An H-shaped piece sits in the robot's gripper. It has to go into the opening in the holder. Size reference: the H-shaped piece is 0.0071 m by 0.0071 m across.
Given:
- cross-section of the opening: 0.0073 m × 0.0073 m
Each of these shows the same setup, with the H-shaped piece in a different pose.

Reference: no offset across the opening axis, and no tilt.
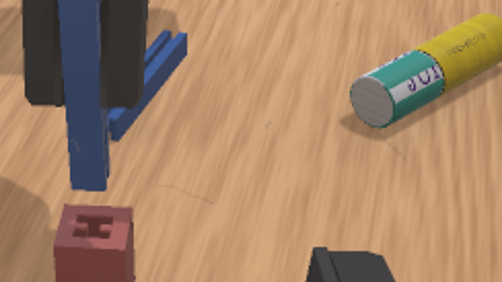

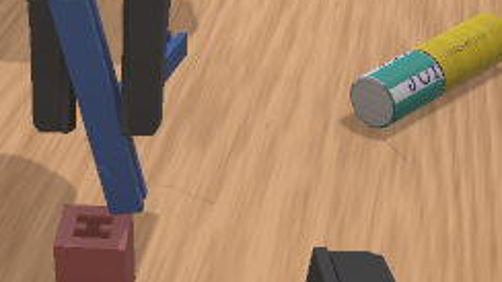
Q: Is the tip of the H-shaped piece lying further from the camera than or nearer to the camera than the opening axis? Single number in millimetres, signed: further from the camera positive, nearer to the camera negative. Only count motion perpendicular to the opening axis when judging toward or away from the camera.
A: 4.0

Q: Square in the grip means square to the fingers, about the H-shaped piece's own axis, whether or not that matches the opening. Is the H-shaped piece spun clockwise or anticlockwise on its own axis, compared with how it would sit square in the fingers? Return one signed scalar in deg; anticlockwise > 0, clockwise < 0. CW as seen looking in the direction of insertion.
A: -2

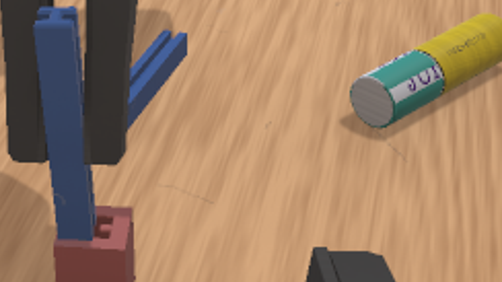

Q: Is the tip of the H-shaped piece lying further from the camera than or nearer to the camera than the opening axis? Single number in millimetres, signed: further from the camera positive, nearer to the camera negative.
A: -2.5

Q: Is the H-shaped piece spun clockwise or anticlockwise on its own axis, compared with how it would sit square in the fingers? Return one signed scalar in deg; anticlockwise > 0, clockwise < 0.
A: 0

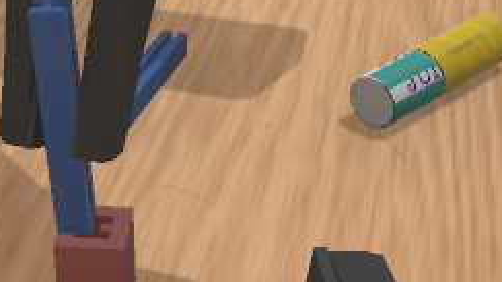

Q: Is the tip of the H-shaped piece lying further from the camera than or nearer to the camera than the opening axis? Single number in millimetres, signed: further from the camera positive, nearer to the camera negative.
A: 0.3

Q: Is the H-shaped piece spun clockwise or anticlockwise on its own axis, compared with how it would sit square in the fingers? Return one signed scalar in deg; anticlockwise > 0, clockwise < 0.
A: 13

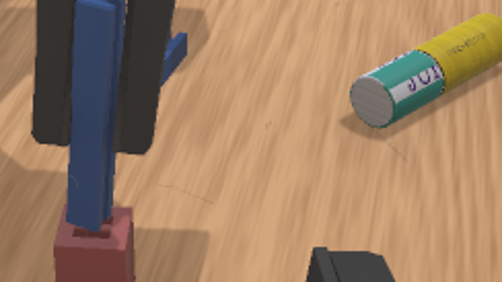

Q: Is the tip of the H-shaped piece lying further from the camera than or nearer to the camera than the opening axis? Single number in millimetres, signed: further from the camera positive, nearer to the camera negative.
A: -1.2

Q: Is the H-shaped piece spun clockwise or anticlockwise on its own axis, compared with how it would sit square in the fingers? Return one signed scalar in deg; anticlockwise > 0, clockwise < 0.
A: -18
